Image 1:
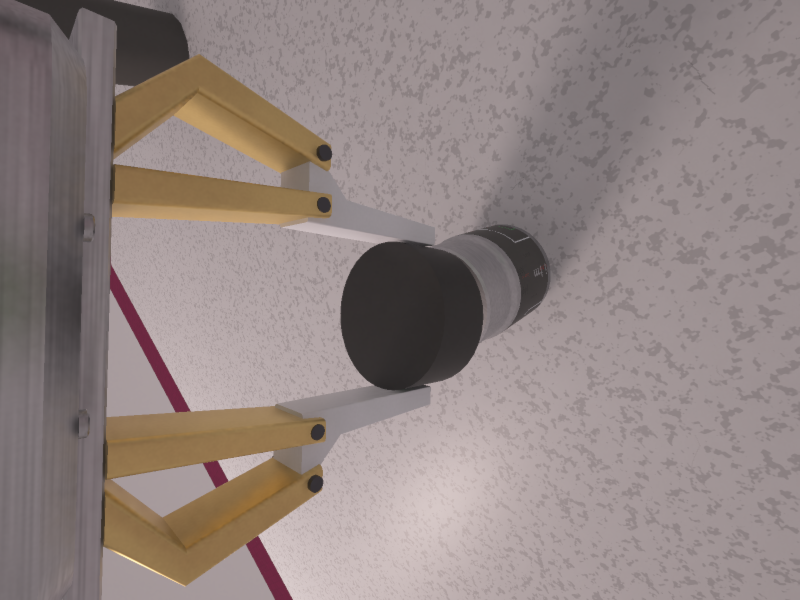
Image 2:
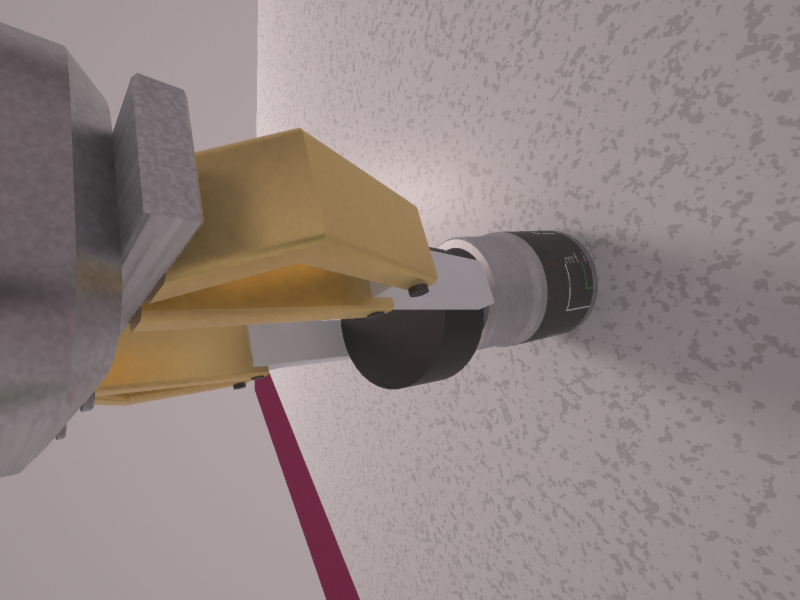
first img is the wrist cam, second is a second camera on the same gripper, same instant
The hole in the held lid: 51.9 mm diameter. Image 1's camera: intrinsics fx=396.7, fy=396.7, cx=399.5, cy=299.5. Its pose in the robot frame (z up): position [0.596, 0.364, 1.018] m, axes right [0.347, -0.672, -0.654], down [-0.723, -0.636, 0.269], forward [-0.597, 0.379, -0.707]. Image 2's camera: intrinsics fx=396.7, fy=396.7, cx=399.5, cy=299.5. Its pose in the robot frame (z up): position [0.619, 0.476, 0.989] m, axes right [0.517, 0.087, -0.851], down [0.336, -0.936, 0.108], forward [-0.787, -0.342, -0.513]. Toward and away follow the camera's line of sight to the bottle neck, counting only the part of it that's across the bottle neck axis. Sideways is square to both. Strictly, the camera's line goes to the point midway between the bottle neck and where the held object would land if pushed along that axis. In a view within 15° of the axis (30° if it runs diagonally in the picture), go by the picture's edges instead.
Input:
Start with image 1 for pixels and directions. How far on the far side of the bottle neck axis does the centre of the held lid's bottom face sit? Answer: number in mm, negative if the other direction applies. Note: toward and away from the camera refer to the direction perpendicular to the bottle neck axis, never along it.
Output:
-5.9

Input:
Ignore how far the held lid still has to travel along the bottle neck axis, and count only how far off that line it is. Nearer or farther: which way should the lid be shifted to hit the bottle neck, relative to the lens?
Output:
Farther

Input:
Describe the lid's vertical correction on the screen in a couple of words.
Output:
Move it up

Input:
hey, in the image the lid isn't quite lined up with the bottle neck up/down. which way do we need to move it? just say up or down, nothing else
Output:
up

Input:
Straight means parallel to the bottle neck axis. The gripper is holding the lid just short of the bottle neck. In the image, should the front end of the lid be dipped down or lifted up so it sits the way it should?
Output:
up
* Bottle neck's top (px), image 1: [439, 302]
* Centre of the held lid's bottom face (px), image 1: [426, 314]
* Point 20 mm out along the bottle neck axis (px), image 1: [412, 315]
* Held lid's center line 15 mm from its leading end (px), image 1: [401, 315]
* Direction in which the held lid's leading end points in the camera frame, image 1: [0.69, 0.02, 0.72]
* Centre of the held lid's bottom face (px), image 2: [426, 314]
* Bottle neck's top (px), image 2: [456, 295]
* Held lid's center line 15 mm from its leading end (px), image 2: [401, 314]
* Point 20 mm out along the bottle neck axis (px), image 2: [419, 300]
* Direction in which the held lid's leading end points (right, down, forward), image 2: [0.69, 0.02, 0.72]
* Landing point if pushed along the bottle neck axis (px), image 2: [460, 308]
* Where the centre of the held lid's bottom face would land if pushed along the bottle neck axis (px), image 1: [451, 302]

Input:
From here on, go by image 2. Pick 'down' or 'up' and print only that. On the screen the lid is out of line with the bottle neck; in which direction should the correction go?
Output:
up

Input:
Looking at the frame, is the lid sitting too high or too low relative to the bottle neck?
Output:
Too low
